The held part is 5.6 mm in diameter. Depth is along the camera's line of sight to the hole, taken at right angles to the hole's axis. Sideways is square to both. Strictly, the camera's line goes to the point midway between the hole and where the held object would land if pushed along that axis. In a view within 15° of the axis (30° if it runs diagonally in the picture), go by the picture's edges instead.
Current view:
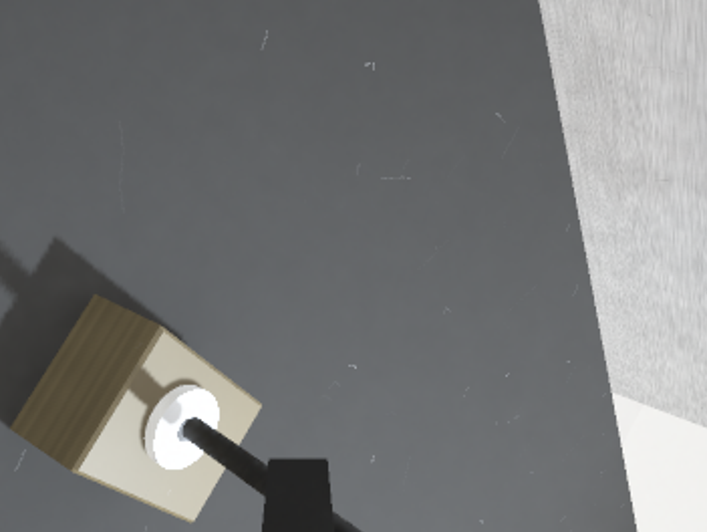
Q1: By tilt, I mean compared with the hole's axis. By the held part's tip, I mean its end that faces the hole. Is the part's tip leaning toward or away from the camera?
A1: It's leaning away from the camera.
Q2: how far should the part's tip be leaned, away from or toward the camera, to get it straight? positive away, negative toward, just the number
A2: -7°
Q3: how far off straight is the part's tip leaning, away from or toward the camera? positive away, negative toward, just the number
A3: +7°
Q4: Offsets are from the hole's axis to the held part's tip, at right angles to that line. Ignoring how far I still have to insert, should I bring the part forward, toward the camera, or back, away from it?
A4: I should bring it back.
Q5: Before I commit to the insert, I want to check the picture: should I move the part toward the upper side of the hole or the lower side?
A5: Move it toward the lower side in the picture.
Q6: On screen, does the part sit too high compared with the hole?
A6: Yes
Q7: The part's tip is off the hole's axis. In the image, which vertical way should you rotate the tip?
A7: Down
